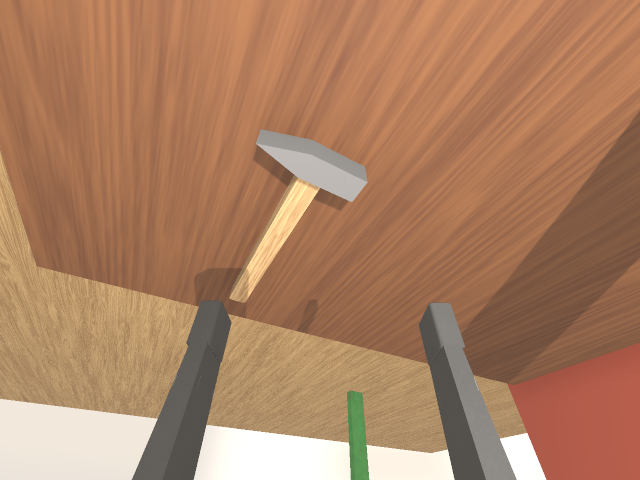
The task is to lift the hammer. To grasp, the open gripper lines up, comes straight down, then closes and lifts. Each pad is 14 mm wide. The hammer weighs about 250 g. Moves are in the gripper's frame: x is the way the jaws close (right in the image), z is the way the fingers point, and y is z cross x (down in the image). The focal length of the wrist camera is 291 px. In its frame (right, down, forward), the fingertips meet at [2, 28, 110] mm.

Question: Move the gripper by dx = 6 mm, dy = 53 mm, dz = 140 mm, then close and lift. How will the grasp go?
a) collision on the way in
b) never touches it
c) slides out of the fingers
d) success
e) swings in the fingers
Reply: a

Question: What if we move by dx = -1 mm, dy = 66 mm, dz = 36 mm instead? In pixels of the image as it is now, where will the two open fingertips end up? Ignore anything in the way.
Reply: [264, 316] and [382, 317]

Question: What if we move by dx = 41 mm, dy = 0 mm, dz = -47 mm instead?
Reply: [339, 472] and [624, 478]

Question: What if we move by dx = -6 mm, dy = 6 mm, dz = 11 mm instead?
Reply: [222, 296] and [398, 297]

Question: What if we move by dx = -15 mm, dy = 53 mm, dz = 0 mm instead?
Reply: [223, 366] and [368, 368]

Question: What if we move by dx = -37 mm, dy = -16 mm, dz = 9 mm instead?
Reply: [123, 264] and [325, 266]

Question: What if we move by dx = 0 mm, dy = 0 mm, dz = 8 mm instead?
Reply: [232, 293] and [418, 295]

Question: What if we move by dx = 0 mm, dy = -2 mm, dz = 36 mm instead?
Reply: [245, 240] and [406, 241]

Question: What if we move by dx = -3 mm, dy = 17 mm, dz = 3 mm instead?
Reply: [232, 326] and [404, 328]
